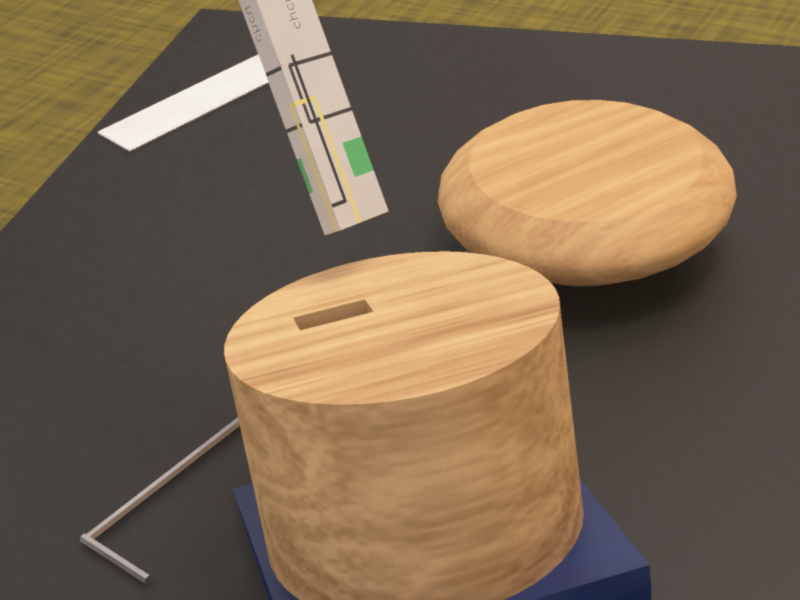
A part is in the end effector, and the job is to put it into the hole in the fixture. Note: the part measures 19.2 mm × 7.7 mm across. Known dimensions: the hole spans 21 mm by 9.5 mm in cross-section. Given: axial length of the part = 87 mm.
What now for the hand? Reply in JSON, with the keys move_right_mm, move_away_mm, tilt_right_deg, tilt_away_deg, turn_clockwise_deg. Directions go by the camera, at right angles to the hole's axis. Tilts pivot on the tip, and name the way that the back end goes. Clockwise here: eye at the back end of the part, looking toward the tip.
{"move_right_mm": -11.1, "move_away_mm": -29.7, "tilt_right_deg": 10, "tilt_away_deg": -19, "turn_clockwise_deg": 31}
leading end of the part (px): (356, 223)
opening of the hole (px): (332, 314)
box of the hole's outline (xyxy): [292, 299, 373, 330]
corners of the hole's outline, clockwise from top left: (292, 317), (365, 299), (373, 311), (299, 330)
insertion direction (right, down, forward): [0.15, 0.90, 0.41]
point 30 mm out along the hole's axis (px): (314, 214)
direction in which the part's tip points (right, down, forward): [0.34, 0.94, 0.09]
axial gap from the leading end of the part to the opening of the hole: 13.9 mm
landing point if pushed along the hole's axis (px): (364, 266)
